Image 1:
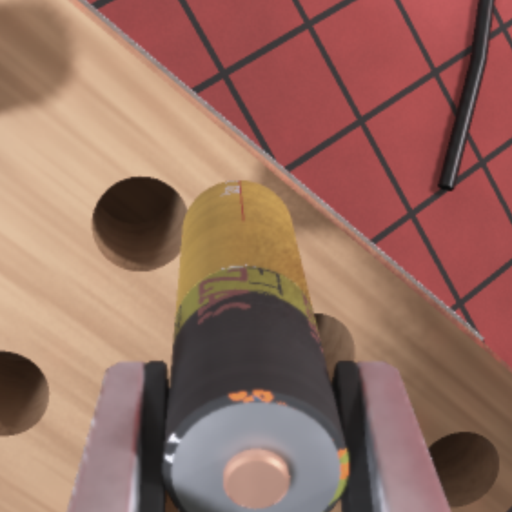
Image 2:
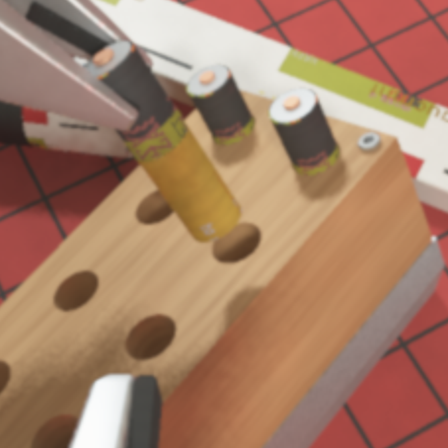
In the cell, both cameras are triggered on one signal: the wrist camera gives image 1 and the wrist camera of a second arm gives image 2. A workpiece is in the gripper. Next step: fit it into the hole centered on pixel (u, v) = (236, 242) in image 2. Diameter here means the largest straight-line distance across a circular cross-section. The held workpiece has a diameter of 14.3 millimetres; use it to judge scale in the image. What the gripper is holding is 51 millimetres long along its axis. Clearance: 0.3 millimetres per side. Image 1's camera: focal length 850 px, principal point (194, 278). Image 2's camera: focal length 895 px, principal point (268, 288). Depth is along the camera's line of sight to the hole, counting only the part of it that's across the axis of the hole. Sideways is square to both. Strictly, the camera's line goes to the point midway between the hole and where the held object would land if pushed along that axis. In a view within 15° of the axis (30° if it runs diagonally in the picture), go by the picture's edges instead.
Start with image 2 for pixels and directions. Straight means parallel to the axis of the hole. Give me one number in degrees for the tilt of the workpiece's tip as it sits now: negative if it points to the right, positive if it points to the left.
-3°
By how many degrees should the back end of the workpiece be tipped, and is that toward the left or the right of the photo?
3°, toward the right.
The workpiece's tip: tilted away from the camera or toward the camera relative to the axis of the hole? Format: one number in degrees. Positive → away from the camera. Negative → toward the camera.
-9
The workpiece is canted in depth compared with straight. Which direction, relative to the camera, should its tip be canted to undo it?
Away from the camera
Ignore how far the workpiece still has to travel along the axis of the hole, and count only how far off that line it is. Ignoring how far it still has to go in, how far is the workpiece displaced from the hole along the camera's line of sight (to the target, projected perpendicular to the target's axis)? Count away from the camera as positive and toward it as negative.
-12.3 mm
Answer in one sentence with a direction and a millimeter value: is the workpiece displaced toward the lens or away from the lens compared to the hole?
It is displaced 12.3 mm toward the lens.
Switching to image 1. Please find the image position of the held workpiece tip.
(237, 231)
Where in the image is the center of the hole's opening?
(141, 224)
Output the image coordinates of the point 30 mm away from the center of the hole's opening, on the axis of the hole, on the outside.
(150, 287)
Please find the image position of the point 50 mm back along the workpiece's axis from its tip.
(255, 473)
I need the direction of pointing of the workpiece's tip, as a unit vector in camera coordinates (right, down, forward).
[0.02, -0.42, 0.91]
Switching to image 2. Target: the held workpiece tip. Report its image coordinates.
(217, 223)
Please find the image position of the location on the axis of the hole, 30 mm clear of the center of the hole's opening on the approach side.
(191, 166)
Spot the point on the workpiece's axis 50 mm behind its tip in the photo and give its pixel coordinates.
(105, 59)
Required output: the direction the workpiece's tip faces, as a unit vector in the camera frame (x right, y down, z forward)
[0.45, 0.66, 0.60]
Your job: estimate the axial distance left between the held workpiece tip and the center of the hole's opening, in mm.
19.9 mm
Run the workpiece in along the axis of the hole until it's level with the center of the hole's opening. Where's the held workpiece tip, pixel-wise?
(247, 272)
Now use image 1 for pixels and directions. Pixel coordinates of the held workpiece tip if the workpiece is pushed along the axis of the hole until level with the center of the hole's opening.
(218, 198)
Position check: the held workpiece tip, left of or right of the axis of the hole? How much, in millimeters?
right, 11.8 mm
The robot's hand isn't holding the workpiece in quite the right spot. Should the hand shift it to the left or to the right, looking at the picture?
It should shift it to the left.
